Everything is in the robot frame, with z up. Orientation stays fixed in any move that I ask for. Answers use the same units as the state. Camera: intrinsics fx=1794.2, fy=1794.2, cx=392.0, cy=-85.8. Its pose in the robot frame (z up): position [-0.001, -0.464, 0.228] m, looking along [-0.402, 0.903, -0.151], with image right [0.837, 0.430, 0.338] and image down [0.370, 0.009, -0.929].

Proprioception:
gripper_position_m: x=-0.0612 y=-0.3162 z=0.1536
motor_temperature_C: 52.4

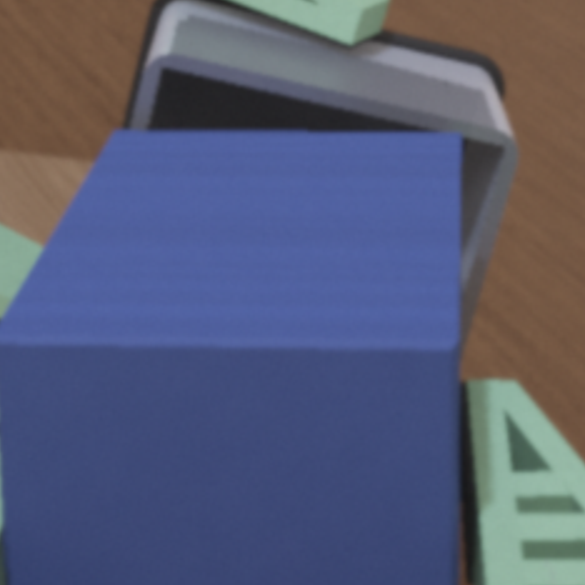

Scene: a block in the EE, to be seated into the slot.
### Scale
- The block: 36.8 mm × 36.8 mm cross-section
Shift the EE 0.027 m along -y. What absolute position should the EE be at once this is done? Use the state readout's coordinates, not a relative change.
x=-0.0612 y=-0.3432 z=0.1536
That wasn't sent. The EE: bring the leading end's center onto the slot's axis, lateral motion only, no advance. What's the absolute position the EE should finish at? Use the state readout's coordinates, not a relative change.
x=-0.0613 y=-0.3162 z=0.1545
